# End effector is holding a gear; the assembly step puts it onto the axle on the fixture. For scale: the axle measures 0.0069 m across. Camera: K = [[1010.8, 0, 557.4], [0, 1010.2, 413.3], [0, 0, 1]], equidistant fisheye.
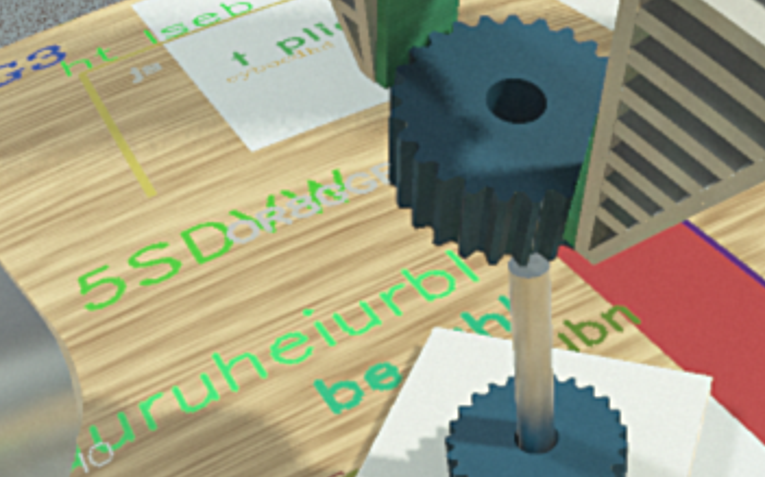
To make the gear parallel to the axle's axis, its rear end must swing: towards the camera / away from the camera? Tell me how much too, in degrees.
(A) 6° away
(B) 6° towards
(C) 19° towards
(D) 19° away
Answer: D
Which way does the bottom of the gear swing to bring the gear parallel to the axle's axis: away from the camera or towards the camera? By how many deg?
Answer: Towards, 19°
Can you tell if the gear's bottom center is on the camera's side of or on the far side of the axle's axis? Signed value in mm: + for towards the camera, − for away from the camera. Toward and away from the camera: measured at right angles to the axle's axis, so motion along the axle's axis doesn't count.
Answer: -0.8
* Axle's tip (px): (528, 264)
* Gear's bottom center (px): (504, 169)
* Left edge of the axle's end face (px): (507, 265)
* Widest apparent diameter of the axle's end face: 43 px
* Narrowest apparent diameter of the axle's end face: 27 px
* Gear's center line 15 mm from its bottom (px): (516, 103)
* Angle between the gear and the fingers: 0°
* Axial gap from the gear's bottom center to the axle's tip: 18.1 mm
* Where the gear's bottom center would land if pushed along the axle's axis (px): (509, 262)
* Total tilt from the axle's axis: 21°
